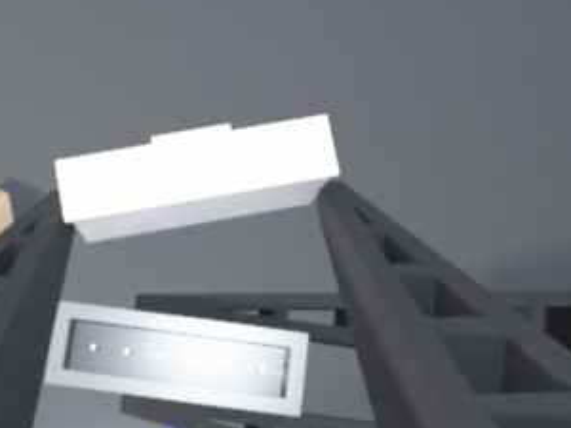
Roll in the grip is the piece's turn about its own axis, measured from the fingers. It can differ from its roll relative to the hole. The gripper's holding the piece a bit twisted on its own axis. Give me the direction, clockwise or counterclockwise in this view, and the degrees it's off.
Counterclockwise, 8°
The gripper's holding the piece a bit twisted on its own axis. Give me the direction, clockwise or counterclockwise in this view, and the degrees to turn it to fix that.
Clockwise, 8°
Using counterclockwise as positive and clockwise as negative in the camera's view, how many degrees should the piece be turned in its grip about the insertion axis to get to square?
-8°
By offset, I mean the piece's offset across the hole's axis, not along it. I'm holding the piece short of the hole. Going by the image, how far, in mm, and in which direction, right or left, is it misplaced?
3.0 mm, right
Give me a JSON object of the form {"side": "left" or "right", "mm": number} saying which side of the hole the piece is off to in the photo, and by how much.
{"side": "right", "mm": 3.0}
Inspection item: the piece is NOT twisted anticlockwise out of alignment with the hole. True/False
False
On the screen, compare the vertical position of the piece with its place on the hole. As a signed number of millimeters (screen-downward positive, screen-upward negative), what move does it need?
+26.9 mm
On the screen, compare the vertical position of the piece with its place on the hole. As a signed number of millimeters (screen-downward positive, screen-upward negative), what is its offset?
-26.9 mm
